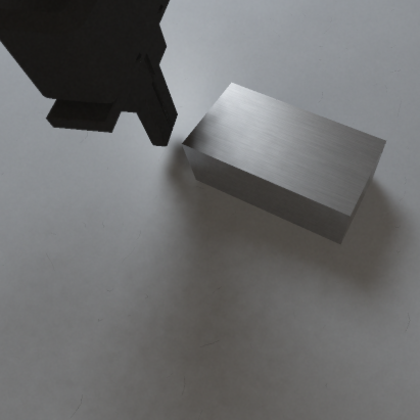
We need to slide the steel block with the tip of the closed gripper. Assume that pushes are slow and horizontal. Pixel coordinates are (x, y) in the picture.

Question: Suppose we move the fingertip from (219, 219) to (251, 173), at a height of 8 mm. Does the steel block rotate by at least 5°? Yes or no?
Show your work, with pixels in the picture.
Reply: In the picture, it goes mostly up.
The center of mass is at (284, 161). Projected to the push's height, it's at (284, 170).
The push's line passes left of the center of mass.
Pushing up, left of the center of mass, turns it clockwise.
Answer: Yes
